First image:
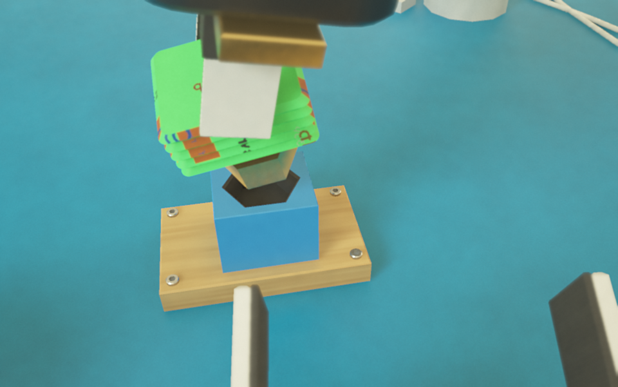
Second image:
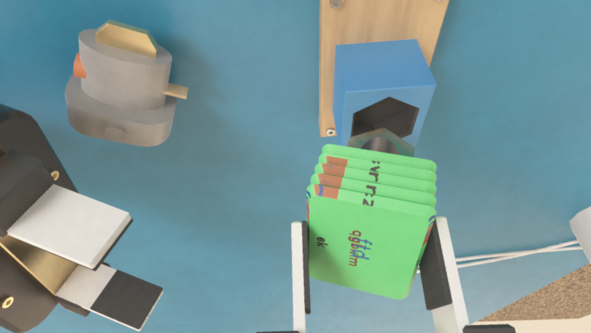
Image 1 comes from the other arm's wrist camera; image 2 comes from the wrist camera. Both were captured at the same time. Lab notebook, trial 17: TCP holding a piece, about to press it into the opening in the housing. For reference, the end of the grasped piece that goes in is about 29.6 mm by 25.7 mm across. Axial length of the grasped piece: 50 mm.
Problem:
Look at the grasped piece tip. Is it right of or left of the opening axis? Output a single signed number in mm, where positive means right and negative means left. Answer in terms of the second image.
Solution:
-4.9

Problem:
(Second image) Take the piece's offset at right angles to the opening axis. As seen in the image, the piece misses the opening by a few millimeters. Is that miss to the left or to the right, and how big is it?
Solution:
To the left, 4.9 mm

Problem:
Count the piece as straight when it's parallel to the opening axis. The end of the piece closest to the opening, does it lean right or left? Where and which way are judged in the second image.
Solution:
It leans right.

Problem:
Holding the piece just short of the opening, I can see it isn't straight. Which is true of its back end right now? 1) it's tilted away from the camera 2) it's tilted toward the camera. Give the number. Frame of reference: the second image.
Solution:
2

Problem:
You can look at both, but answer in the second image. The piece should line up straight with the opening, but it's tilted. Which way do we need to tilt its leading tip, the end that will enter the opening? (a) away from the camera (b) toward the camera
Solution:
b

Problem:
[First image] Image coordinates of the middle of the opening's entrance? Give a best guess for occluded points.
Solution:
(261, 182)

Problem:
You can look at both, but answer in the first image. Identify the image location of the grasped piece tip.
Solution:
(261, 157)

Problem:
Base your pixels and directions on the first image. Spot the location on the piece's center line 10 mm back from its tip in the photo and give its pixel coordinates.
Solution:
(255, 143)

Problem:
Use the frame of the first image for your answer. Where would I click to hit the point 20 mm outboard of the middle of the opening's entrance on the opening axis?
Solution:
(257, 142)

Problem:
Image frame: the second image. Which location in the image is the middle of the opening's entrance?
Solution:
(383, 124)

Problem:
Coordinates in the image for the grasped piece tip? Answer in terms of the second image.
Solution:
(379, 155)

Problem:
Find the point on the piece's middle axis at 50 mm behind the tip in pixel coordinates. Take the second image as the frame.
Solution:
(360, 252)

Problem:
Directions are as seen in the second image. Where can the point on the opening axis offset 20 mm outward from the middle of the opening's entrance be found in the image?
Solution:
(393, 160)

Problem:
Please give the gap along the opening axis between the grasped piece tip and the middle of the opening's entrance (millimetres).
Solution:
16.3 mm

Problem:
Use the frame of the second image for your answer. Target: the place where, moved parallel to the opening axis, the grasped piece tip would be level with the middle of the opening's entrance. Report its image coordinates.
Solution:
(372, 126)

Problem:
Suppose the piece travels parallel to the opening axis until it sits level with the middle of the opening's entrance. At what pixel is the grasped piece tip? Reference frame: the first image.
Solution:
(264, 189)

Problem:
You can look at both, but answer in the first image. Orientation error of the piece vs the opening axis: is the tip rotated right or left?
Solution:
Right

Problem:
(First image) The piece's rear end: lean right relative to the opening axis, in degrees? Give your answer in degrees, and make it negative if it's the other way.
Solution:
-11
